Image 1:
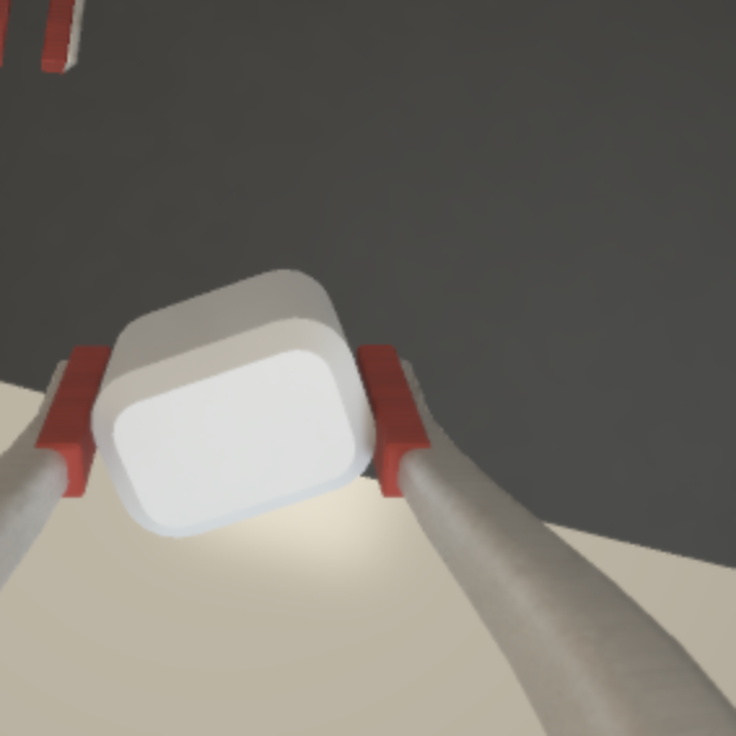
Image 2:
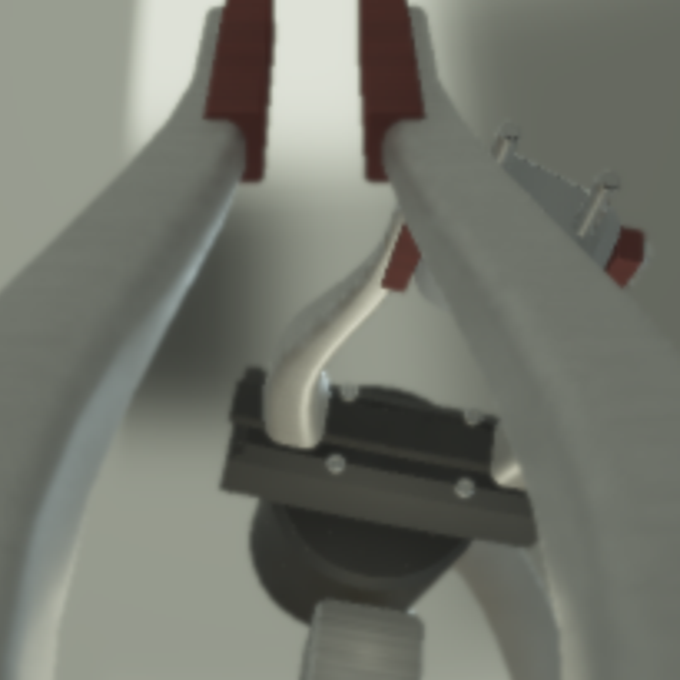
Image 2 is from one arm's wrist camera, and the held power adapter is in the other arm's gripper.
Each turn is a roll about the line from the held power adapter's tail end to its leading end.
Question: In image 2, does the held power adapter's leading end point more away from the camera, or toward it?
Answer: toward
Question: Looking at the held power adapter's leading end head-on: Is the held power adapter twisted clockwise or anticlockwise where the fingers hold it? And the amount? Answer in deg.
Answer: clockwise, 19°
